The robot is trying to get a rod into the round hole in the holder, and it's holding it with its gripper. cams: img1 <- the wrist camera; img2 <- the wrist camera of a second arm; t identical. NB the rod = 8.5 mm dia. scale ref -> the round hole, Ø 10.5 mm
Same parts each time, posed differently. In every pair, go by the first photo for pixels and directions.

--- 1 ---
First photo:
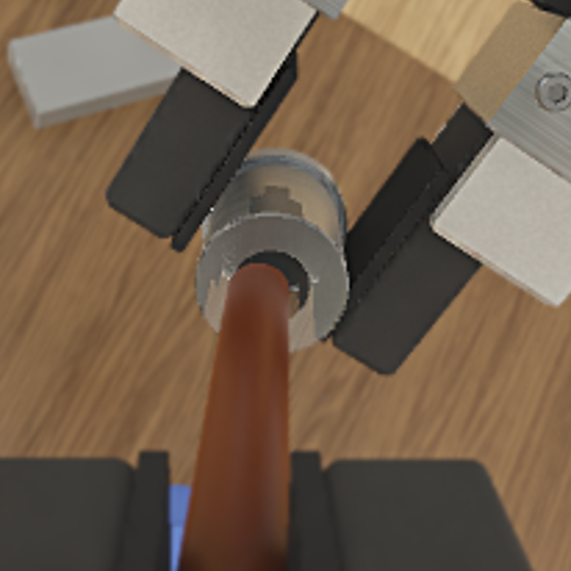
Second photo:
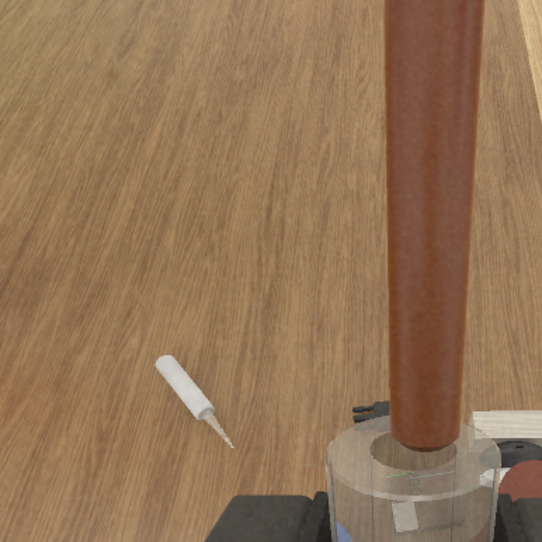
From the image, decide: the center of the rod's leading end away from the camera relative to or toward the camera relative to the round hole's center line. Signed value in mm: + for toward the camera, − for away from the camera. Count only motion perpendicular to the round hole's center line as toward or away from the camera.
-0.2

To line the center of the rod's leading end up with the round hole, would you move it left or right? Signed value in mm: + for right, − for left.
+1.7

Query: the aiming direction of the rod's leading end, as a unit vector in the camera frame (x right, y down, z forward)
[0.06, -0.35, 0.94]

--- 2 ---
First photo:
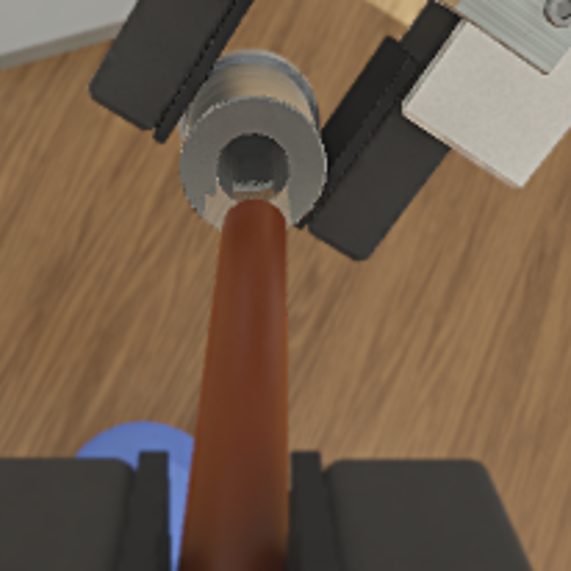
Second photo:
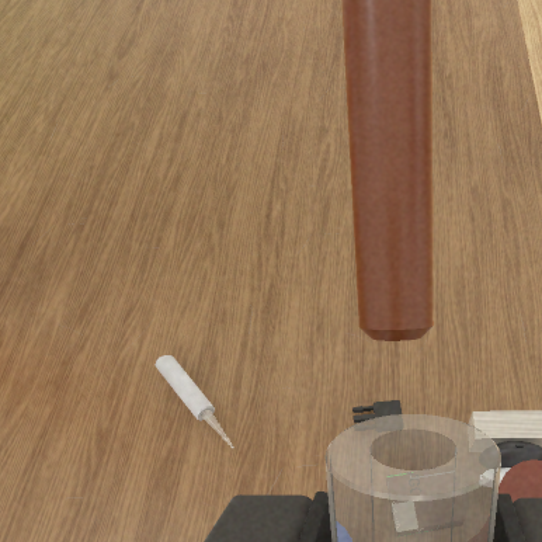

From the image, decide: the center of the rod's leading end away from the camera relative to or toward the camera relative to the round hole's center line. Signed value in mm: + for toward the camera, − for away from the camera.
-3.8

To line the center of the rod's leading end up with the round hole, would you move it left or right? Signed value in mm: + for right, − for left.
+0.3

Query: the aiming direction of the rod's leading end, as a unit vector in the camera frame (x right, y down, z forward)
[0.05, -0.50, 0.87]

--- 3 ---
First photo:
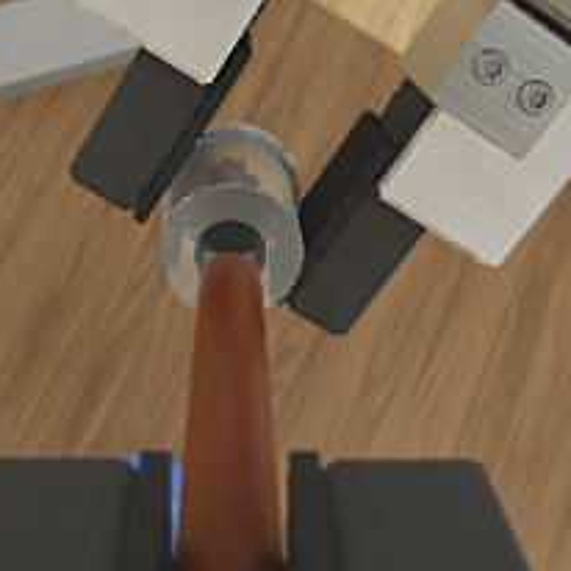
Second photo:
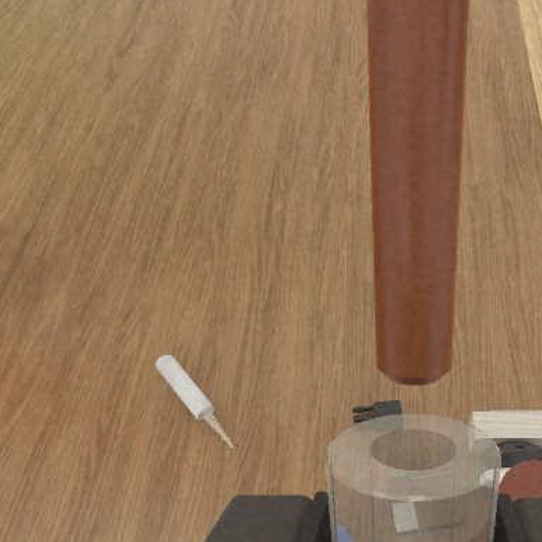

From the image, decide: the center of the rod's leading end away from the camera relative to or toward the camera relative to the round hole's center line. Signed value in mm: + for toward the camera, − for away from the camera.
0.0

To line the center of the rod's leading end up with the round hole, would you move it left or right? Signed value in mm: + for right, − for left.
0.0

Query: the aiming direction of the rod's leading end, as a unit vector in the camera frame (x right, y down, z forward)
[0.00, -0.37, 0.93]

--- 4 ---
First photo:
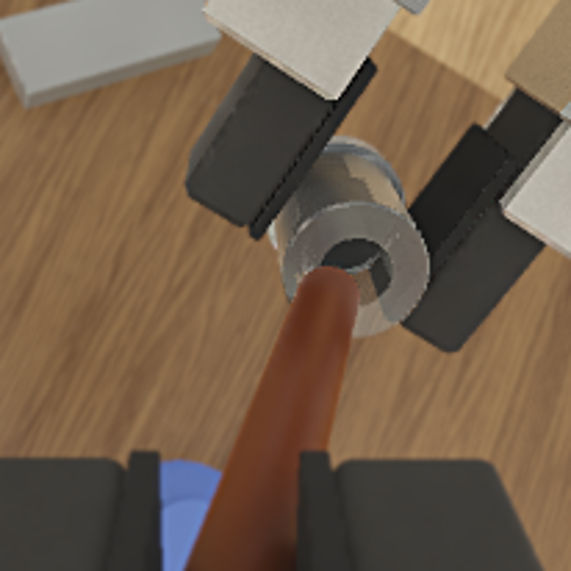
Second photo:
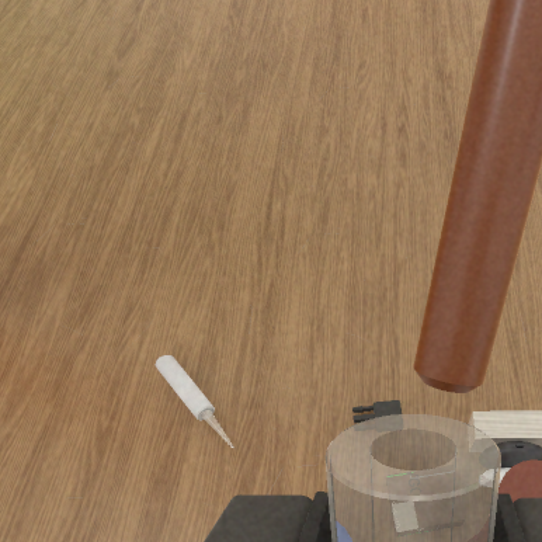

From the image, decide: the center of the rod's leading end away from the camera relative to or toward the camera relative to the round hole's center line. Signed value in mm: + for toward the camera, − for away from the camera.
+1.4

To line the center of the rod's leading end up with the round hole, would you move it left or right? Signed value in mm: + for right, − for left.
+4.2

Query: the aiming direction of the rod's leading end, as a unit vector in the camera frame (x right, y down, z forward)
[0.21, -0.34, 0.92]
